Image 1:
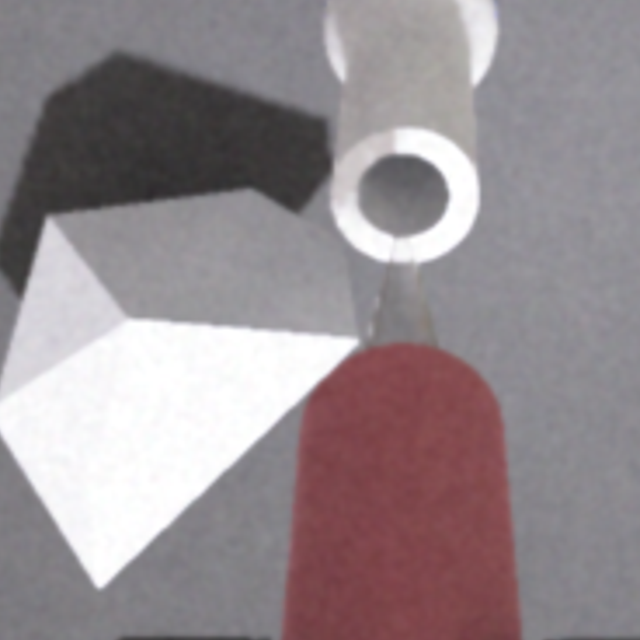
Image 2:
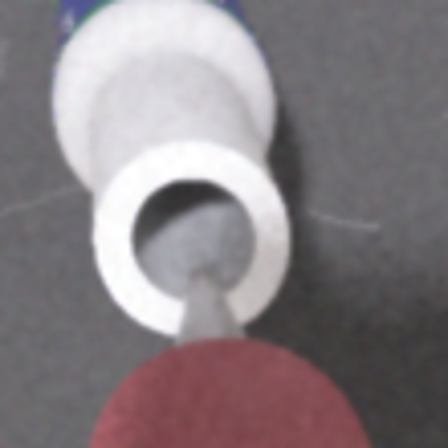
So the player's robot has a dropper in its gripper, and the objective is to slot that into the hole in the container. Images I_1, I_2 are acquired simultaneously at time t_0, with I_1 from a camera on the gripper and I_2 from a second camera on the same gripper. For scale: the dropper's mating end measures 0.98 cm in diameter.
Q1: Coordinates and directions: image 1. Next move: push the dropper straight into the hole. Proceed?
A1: Yes. It's lined up and straight, so guide it straight in.
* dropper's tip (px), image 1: (402, 241)
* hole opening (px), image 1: (404, 196)
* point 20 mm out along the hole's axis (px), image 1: (400, 282)
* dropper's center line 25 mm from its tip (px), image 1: (402, 356)
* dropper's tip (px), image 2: (200, 278)
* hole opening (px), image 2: (192, 240)
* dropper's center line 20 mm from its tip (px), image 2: (213, 368)
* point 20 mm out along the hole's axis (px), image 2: (208, 312)
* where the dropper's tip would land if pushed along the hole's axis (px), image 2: (192, 240)
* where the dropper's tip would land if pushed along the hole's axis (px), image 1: (404, 195)
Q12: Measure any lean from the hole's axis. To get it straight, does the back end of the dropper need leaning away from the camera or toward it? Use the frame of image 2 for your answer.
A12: Toward the camera
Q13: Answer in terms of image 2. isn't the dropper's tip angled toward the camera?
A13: yes
